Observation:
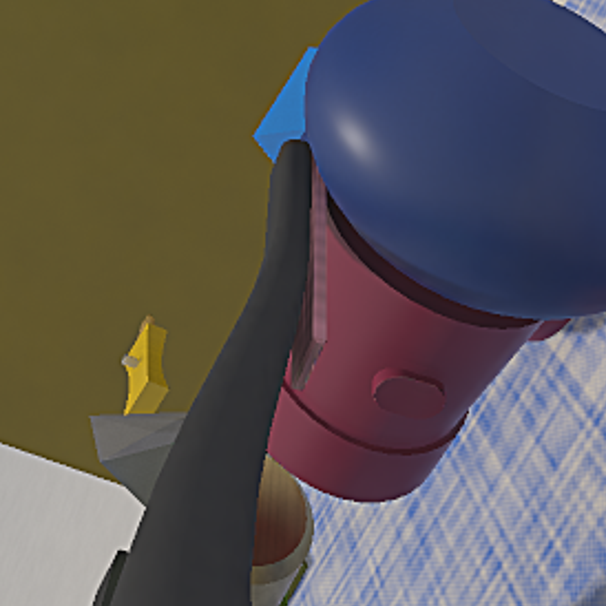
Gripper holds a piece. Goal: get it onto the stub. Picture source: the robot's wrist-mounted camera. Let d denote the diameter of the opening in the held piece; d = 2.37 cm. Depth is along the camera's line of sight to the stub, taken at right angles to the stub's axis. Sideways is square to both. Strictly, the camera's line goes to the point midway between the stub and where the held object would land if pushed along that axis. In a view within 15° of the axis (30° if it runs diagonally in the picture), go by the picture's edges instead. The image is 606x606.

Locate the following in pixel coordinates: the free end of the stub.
(247, 504)
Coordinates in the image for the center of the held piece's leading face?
(339, 402)
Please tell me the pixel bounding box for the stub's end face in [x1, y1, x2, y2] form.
[186, 449, 306, 565]
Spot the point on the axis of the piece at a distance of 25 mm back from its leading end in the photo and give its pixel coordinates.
(405, 290)
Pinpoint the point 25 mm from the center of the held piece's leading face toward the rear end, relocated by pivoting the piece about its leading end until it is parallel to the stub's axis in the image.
(399, 287)
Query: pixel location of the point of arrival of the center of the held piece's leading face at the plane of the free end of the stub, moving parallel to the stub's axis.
(297, 482)
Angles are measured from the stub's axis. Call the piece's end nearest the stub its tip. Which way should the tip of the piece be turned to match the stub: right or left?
Right
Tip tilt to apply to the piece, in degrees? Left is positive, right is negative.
-2°
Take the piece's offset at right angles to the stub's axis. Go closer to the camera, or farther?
Closer.
